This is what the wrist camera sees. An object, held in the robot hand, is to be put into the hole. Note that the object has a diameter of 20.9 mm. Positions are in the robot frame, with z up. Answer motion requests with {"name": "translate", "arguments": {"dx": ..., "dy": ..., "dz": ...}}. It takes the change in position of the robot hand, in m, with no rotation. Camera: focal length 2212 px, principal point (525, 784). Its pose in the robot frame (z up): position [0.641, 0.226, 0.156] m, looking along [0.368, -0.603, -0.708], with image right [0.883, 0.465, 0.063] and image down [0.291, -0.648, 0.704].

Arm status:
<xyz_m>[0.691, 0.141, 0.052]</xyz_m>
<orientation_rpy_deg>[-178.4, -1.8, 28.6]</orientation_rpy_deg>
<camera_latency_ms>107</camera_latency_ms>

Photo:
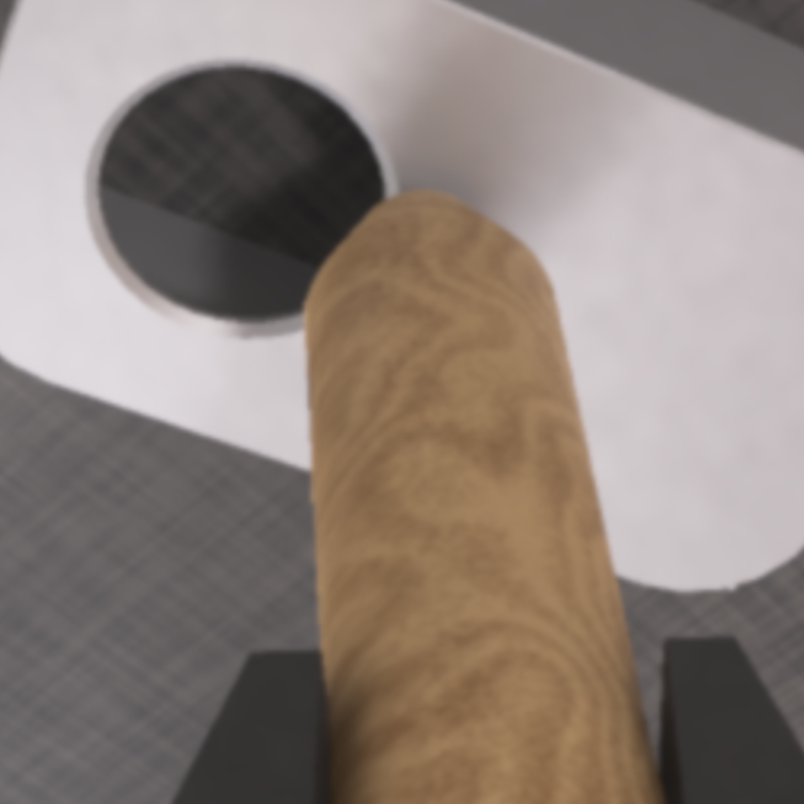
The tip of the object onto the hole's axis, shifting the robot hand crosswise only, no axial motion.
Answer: {"name": "translate", "arguments": {"dx": -0.015, "dy": -0.004, "dz": 0.000}}
